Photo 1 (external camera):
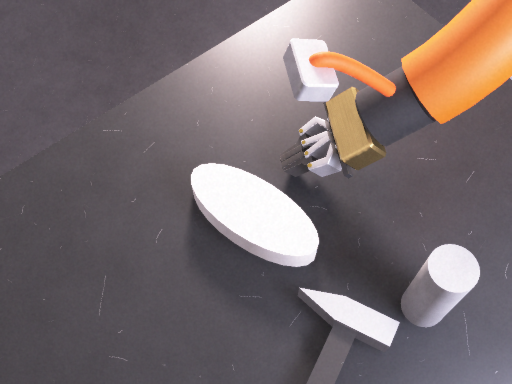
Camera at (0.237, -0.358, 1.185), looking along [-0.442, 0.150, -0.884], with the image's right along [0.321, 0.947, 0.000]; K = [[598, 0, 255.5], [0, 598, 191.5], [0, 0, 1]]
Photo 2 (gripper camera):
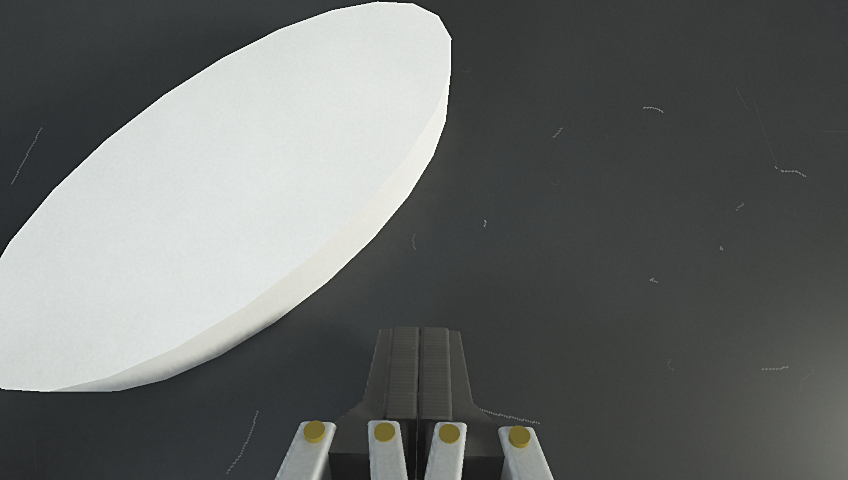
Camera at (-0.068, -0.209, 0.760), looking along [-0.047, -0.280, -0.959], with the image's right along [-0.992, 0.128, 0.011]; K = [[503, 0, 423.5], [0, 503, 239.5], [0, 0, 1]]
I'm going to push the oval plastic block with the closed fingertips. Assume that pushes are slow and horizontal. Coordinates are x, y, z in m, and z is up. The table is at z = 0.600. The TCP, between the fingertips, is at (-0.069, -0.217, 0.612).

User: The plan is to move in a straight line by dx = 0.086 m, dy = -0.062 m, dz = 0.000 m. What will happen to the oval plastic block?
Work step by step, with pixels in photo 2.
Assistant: The push goes from (418, 359) to (122, 193).
In photo 2, it goes mostly left.
The center of mass is at (249, 193). Projected to the push's height, it's at (252, 196).
The push's line passes below the center of mass.
Pushing left, below the center of mass, turns it clockwise.
Answer: It slides, and turns clockwise by about 45° (seen from above).
